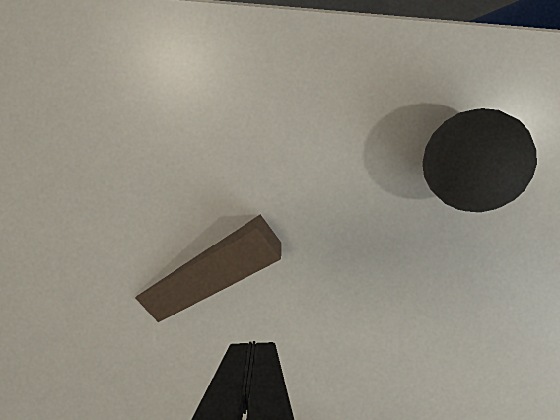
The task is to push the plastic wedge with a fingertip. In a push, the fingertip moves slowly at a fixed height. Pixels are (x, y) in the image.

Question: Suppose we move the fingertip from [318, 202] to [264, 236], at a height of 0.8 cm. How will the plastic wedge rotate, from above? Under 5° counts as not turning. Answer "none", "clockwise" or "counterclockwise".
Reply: none
